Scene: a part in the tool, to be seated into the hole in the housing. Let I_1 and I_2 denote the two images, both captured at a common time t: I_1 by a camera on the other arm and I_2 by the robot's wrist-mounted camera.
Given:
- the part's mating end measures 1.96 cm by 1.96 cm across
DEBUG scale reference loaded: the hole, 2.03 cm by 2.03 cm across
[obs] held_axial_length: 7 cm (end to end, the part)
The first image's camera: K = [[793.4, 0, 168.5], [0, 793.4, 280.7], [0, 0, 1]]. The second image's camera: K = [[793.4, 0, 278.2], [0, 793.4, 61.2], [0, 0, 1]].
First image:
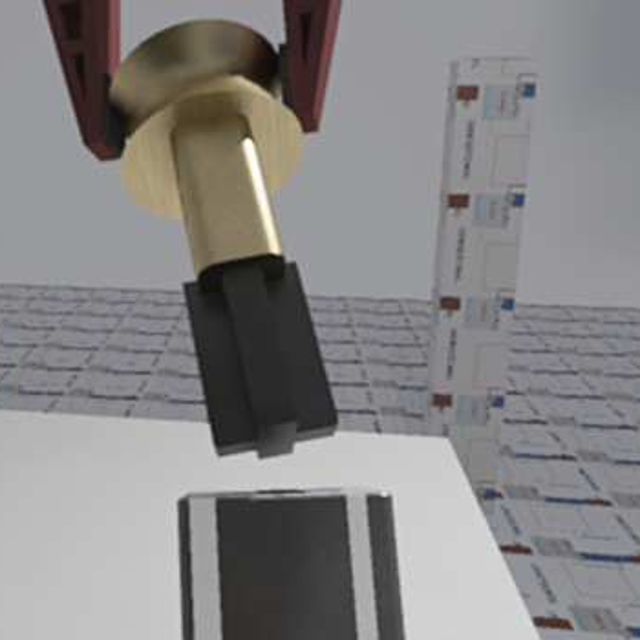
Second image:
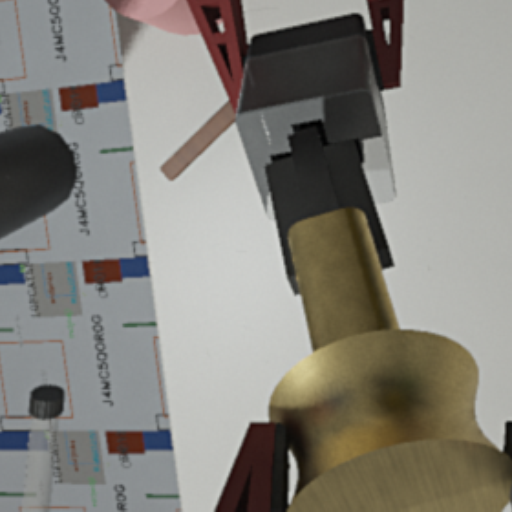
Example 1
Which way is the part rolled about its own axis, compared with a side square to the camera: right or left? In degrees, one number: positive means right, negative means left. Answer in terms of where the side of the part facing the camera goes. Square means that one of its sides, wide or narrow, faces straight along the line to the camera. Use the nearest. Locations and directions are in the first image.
4

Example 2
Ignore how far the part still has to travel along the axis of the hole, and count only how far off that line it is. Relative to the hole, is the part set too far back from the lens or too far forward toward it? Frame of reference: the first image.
Too far forward toward the lens, 5.1 mm.

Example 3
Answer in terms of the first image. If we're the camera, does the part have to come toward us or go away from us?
away from us

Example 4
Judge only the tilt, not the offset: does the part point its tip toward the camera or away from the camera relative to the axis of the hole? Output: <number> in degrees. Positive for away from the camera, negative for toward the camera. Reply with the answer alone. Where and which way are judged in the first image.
-13

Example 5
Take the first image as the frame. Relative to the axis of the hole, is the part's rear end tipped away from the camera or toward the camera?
Away

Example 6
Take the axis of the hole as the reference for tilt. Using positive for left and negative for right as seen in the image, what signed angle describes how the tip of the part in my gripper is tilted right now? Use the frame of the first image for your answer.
-9°

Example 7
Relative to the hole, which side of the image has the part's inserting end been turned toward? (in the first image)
Right

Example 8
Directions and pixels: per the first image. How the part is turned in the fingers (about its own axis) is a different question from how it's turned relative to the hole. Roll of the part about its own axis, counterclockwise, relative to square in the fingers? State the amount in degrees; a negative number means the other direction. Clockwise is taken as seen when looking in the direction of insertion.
10
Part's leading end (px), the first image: (276, 442)
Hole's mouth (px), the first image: (278, 491)
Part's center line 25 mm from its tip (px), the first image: (243, 299)
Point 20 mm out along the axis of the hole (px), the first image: (270, 366)
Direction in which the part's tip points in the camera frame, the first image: [0.16, 0.88, -0.46]
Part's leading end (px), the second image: (311, 160)
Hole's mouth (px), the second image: (317, 159)
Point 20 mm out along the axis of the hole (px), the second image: (316, 216)
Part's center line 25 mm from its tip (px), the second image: (336, 255)
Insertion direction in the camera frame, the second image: [0.05, -0.46, 0.89]
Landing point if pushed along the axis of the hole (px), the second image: (312, 140)
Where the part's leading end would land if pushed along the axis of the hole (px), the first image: (279, 492)

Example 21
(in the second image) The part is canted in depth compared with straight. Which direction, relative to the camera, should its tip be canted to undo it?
Away from the camera

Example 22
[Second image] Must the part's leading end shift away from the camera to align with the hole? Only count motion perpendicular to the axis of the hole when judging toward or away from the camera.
Yes

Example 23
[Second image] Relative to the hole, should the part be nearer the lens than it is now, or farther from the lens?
Farther
